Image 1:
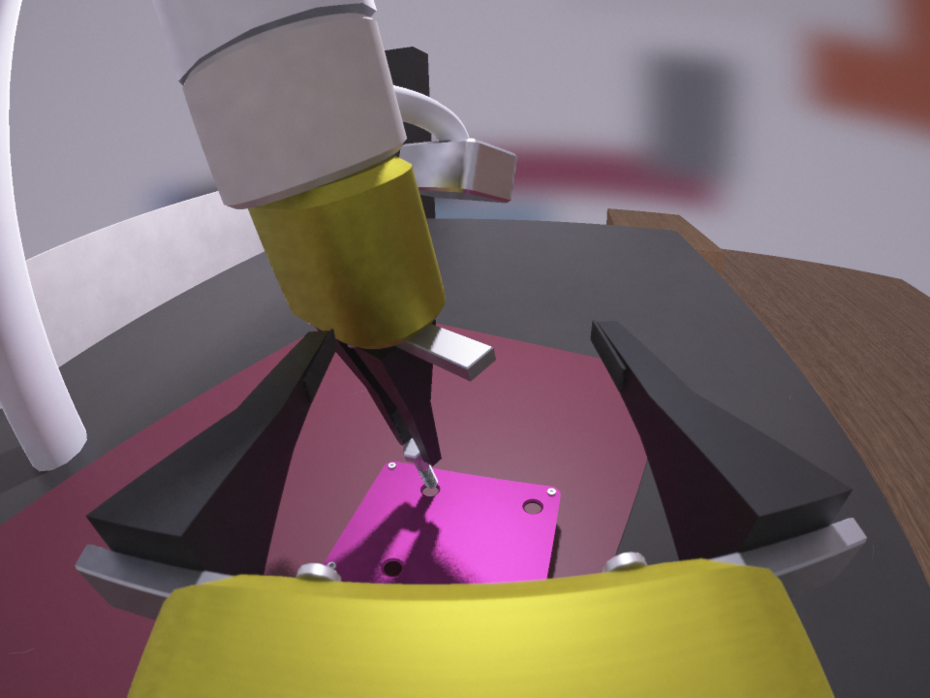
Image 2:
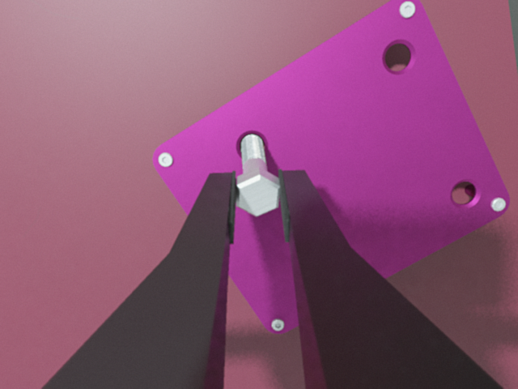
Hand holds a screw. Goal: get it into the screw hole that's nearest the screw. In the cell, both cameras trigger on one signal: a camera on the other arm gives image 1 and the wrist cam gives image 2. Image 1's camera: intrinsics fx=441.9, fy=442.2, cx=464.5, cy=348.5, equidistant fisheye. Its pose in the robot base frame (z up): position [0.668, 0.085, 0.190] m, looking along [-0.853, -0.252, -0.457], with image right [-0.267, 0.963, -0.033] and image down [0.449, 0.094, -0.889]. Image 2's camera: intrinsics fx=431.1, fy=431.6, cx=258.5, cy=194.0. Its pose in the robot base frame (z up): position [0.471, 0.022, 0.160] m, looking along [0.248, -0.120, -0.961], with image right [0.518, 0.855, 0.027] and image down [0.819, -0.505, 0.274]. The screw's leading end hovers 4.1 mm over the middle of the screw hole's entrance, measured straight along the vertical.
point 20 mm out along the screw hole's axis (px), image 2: [252, 156]
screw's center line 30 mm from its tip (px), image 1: [417, 453]
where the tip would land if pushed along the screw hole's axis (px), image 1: [432, 488]
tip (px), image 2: [252, 144]

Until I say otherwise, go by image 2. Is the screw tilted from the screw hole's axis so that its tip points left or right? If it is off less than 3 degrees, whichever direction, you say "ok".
ok

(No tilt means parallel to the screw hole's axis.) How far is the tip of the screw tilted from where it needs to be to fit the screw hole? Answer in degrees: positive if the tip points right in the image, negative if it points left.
-2.1°
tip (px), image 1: [431, 483]
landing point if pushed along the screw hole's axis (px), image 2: [251, 142]
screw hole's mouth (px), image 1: [430, 489]
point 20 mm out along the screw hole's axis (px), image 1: [427, 464]
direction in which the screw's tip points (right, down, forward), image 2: [-0.06, -0.53, 0.85]

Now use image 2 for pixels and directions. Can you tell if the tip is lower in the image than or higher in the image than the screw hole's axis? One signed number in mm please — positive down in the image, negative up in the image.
-2

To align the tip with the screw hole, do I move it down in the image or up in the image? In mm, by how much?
down, 2 mm

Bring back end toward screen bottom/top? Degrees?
Toward screen top, 15.9°

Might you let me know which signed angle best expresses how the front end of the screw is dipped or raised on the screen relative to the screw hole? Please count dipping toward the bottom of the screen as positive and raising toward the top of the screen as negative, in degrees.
-15.9°
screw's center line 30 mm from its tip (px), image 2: [256, 186]
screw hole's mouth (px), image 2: [252, 146]
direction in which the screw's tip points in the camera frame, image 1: [0.21, 0.75, 0.63]

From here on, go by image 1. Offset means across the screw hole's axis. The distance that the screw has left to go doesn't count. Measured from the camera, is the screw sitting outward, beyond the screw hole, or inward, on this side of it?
Outward

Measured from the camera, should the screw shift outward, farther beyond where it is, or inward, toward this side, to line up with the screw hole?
Inward
